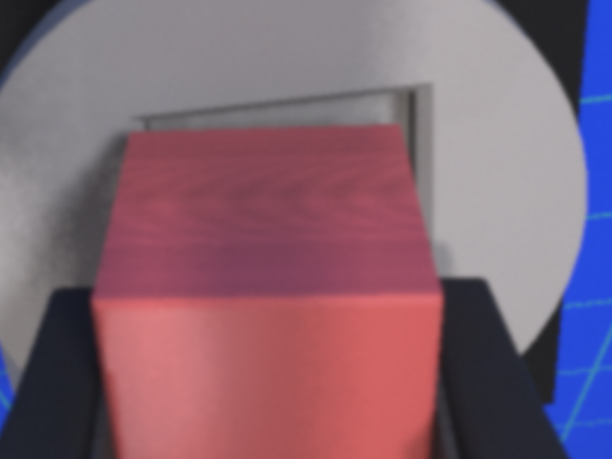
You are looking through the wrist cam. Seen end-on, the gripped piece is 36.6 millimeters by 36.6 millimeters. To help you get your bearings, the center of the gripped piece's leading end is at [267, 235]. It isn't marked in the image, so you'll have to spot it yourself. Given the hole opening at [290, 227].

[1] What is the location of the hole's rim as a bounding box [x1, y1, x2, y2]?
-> [143, 96, 420, 340]

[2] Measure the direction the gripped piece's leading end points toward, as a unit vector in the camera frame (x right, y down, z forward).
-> [0.05, -0.53, 0.85]

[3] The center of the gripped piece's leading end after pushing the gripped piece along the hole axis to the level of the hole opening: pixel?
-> [263, 211]

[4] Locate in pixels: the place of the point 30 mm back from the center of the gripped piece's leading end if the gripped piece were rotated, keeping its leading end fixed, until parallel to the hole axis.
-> [286, 372]

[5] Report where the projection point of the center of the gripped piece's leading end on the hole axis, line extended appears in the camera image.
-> [294, 251]

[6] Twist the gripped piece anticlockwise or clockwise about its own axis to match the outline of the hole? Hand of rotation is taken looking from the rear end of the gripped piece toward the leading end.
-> anticlockwise

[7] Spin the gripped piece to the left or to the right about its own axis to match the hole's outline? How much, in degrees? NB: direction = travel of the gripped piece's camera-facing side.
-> left, 3°

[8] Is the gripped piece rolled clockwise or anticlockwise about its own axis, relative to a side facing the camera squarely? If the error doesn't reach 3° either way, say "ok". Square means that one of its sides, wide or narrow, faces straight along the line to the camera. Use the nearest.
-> ok

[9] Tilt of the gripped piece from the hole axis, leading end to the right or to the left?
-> right

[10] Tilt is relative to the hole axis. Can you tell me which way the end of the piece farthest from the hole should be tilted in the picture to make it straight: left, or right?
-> Right

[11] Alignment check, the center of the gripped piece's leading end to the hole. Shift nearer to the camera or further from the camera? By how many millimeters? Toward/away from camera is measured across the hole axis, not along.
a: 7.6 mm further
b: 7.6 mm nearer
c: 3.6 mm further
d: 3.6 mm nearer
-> c

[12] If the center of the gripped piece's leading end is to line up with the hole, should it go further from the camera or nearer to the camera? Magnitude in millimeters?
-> further, 3.6 mm
